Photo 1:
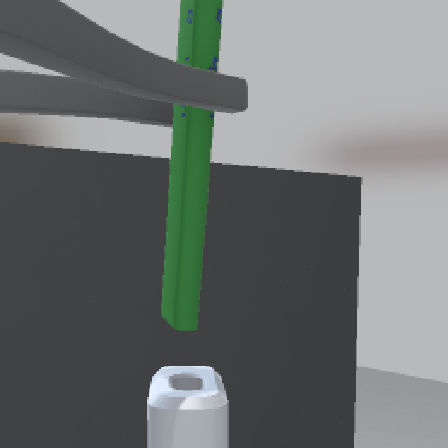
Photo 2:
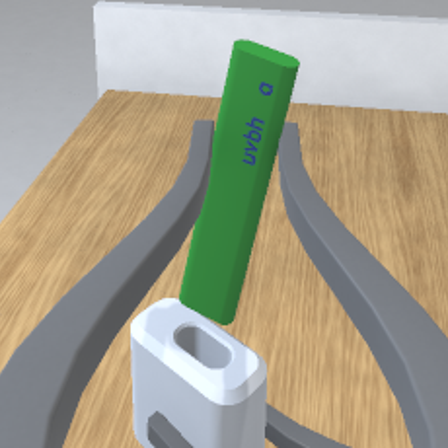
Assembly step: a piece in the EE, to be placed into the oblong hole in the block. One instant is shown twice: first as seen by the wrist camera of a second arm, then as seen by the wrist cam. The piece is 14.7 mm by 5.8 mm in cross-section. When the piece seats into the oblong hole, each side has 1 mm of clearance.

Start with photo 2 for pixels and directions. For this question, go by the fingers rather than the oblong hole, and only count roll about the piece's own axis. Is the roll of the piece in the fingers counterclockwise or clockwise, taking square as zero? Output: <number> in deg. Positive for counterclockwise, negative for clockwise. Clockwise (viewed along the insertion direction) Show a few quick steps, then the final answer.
Across its tip, its midline runs from (180, 293) to (233, 320)
Square in the fingers, that would run from (177, 301) to (235, 311)
So it's rolled about 23° clockwise
Final answer: -23
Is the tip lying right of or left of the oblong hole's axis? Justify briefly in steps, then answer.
Tip at (206, 306), oblong hole at (203, 344)
Gap along the axis ≈ 15.0 mm
Pushed straight in, it lands at (206, 356)
Its miss has a component of 3.0 px right
Scale that way ≈ 3.97 px/mm
Offset = 3.0 / 3.97 = 0.8 mm
Final answer: Right
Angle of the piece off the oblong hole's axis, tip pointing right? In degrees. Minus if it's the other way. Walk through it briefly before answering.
Tip at (206, 306)
50 mm back along its center line: (247, 133)
If it were straight, that would be at (207, 122)
The difference has a component of 39.7 px right
At about 4.53 px/mm, that's 39.7 / 4.53 = 8.8 mm
Its rear end leans asin(8.8 / 50) = 10° that way, so its tip points left
Final answer: -10
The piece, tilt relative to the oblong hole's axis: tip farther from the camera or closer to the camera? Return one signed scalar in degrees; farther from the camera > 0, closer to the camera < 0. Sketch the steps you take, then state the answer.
If it were straight, the piece would be seen about 48° from end-on
It's seen about 45° from end-on
Its rear end leans 48 - 45 = 3° closer to the camera, so its tip points farther from the camera
Final answer: +3
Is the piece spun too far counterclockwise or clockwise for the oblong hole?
Counterclockwise
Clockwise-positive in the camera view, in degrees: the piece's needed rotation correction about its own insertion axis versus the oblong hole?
18°
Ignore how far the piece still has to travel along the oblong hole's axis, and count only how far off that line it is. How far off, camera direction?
3.6 mm too close to the camera.
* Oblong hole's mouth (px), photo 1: (187, 381)
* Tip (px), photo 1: (178, 320)
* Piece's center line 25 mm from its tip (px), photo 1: (186, 212)
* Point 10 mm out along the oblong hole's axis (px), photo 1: (187, 340)
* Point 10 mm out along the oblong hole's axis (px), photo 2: (203, 312)
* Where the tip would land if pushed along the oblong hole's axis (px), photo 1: (179, 384)
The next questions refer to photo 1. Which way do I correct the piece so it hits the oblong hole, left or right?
right
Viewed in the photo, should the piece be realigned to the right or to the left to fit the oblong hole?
Right
